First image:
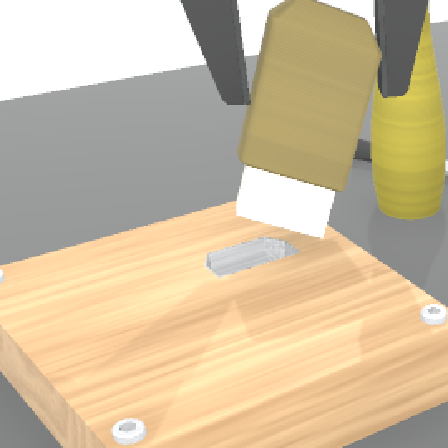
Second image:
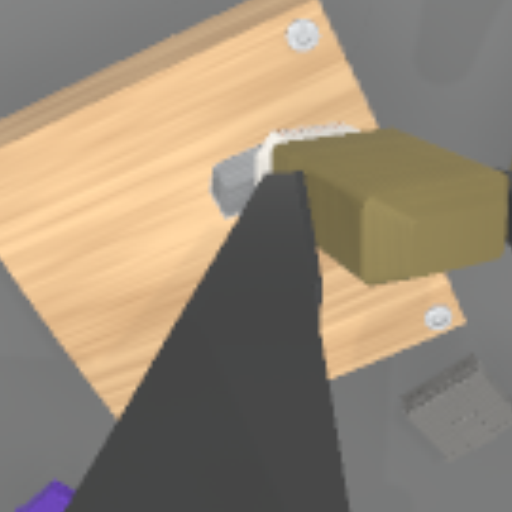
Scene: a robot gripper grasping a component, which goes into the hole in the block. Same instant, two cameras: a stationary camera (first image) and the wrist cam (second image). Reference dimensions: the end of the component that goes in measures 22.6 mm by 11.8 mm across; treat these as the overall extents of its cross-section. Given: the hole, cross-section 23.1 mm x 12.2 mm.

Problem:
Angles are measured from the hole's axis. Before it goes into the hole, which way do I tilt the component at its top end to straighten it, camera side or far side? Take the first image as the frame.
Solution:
Camera side

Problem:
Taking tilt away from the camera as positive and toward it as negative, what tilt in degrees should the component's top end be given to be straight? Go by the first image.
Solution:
-10°

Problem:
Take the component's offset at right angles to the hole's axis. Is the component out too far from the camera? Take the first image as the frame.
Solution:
Yes

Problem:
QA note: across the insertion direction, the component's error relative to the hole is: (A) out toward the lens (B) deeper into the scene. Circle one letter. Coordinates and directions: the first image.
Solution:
B

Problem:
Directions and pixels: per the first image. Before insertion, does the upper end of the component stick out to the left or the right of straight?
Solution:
right

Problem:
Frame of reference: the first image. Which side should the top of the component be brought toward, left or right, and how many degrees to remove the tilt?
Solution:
Left, 20°

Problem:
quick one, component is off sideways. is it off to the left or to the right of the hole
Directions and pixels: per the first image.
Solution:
to the right
